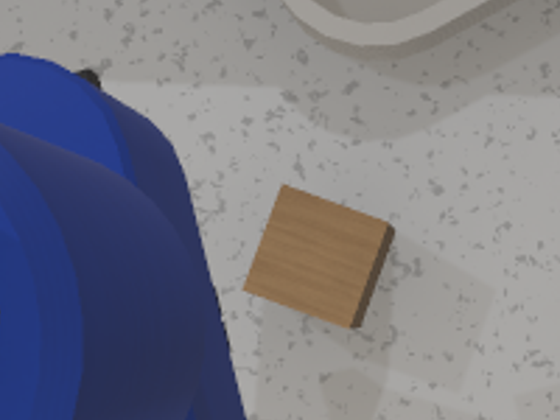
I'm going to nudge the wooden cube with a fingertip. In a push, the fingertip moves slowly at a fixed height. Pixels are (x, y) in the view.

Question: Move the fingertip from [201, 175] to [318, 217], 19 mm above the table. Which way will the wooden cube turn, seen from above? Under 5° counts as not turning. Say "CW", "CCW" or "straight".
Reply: CW
